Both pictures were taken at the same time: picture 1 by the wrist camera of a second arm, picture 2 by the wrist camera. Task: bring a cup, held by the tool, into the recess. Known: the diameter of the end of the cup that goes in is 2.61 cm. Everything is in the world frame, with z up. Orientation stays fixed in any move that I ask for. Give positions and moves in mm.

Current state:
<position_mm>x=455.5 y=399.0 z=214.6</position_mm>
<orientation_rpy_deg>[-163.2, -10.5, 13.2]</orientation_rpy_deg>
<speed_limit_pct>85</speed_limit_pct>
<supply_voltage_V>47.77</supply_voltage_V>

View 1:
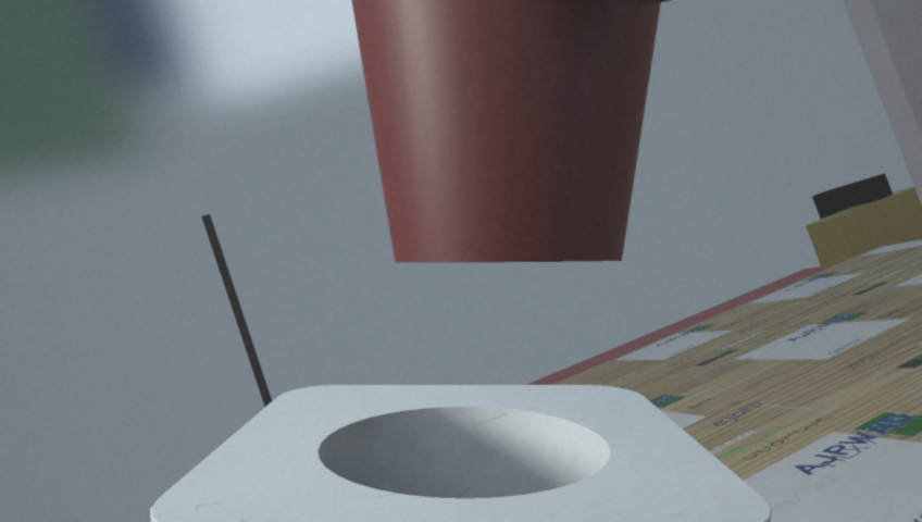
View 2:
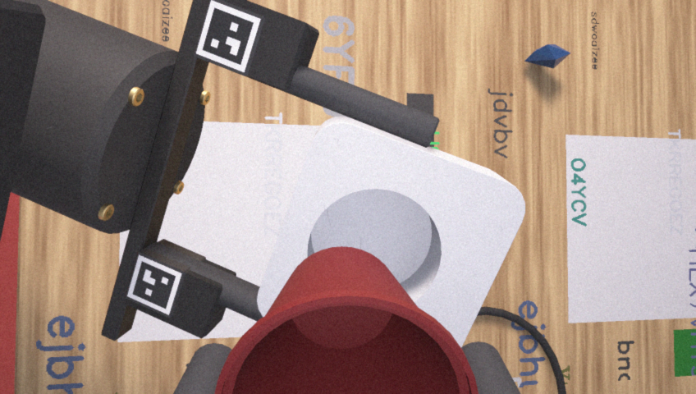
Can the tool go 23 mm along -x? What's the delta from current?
x=-23.0 y=0.0 z=0.0
